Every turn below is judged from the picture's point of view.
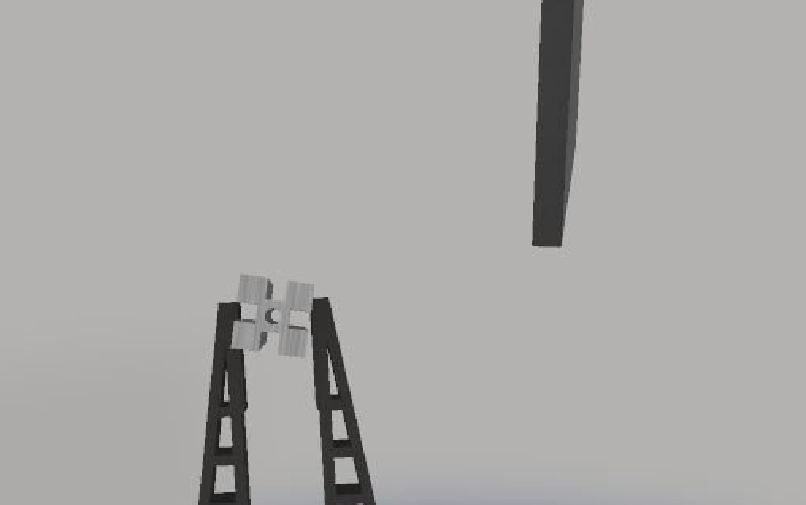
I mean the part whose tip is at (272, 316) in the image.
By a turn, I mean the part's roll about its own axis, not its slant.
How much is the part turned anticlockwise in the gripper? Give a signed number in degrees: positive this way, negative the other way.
-11

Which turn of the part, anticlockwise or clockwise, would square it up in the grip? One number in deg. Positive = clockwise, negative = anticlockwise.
-11

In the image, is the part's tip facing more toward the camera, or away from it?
toward
